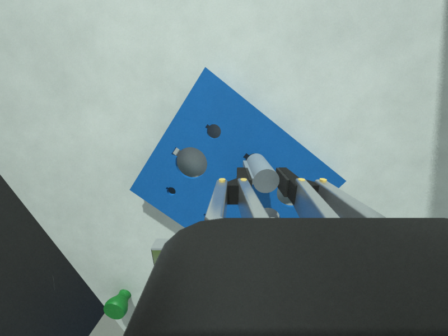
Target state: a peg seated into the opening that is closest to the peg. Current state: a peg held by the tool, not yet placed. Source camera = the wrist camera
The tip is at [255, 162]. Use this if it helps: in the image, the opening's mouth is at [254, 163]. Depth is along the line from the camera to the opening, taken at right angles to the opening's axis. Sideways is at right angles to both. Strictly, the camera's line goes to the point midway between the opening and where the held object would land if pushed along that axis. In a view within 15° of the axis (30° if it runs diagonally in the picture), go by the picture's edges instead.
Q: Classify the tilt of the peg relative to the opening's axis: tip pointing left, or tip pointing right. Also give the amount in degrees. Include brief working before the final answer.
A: Tip at [255, 162]
50 mm back along its center line: [266, 181]
If it were straight, that would be at [261, 177]
The difference has a component of 3.8 px right
At about 1.21 px/mm, that's 3.8 / 1.21 = 3.1 mm
Its back end leans asin(3.1 / 50) = 4° that way, so its tip points left
Answer: 4° left
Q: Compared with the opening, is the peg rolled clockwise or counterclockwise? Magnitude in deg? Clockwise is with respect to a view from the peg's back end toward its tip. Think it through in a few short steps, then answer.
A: Across its tip, its midline runs from [244, 162] to [267, 162]
Matched to the opening, that would run from [246, 156] to [264, 169]
So it's rolled about 37° counterclockwise
Answer: 37° counterclockwise
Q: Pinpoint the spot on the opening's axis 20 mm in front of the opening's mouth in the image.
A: [256, 167]
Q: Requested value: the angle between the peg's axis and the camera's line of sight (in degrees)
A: 21
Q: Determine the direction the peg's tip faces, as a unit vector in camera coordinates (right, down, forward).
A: [0.00, -0.33, 0.94]
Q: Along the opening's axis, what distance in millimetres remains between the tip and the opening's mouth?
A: Unclear at this size: probably 0 to 16 mm. A closer look would help.
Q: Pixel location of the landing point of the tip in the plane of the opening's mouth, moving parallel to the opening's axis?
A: [255, 162]
